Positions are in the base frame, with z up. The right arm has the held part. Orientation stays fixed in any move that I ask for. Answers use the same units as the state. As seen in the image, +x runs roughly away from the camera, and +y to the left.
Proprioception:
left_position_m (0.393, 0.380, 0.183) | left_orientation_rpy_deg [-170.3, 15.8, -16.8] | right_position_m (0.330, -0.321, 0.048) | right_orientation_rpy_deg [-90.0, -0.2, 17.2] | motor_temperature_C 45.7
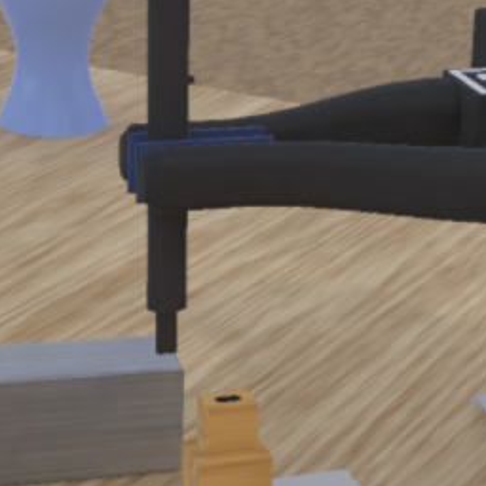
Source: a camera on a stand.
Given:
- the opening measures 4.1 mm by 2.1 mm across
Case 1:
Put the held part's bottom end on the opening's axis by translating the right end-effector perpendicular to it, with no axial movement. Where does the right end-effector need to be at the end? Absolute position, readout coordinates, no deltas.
(0.318, -0.331, 0.048)
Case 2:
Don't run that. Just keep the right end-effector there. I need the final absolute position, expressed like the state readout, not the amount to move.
(0.330, -0.321, 0.048)
